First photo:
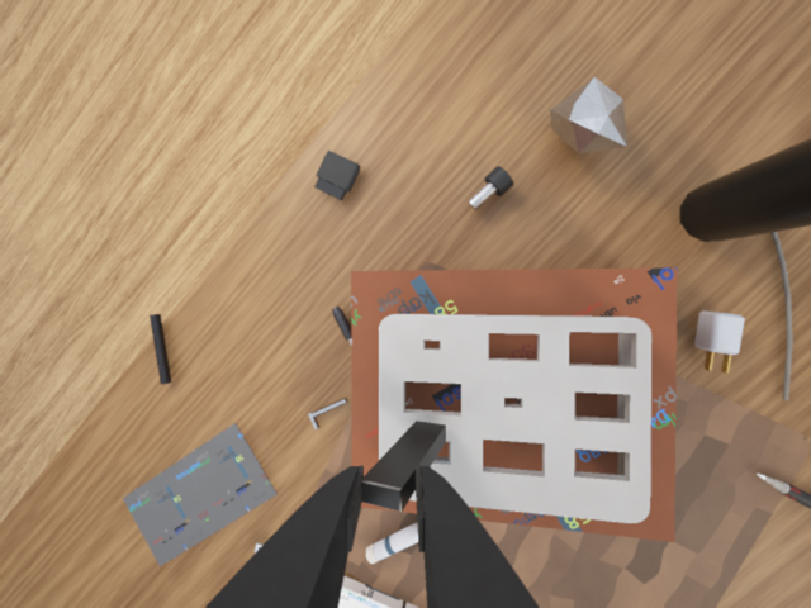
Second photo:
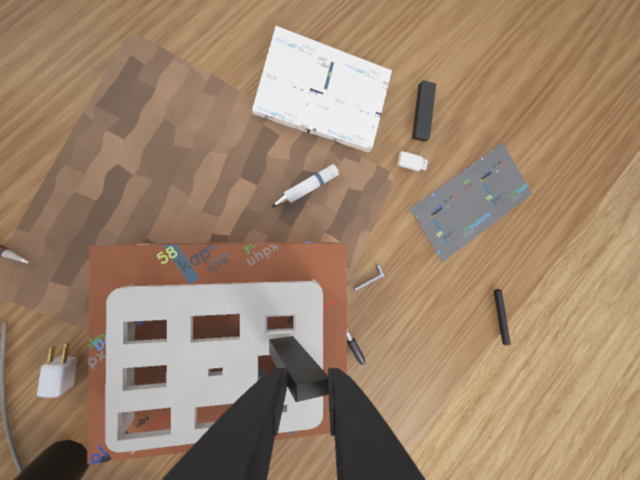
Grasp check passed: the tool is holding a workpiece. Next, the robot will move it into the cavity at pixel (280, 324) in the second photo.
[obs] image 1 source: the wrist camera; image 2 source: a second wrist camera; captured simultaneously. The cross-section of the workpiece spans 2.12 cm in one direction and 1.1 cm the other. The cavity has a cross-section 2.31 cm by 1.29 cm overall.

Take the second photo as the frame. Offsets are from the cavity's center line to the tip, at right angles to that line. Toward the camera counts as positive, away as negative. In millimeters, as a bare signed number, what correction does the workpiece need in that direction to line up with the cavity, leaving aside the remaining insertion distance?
15.6

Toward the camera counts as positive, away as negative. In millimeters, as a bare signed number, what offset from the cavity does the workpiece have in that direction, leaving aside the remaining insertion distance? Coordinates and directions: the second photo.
-15.6

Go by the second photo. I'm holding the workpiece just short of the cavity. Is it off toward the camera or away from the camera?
It's off away from the camera.

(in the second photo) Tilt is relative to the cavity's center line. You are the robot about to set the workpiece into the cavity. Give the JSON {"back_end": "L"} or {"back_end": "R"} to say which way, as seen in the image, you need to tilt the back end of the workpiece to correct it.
{"back_end": "L"}

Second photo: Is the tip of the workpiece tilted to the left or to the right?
The tip is tilted to the left.
